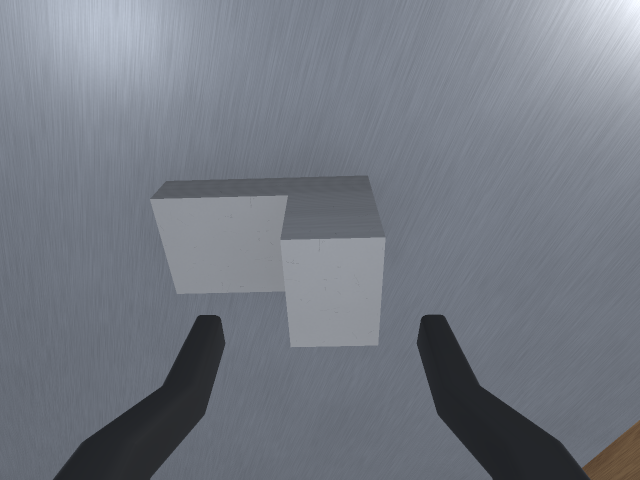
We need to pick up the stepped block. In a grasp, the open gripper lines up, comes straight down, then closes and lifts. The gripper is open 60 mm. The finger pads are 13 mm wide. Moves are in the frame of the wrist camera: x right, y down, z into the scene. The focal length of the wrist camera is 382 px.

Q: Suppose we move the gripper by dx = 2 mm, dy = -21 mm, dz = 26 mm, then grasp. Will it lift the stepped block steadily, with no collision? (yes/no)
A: yes

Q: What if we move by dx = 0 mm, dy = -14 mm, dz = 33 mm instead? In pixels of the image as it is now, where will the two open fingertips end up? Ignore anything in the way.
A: [244, 275] and [397, 275]

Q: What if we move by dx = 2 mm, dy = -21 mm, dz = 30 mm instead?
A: [249, 258] and [405, 258]

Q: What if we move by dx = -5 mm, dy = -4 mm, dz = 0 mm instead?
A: [207, 318] and [403, 317]

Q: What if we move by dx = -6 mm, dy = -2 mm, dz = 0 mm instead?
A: [204, 323] and [399, 323]

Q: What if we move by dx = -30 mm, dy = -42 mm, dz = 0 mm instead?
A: [124, 193] and [319, 193]

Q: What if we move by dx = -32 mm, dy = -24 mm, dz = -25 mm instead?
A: [65, 256] and [313, 255]
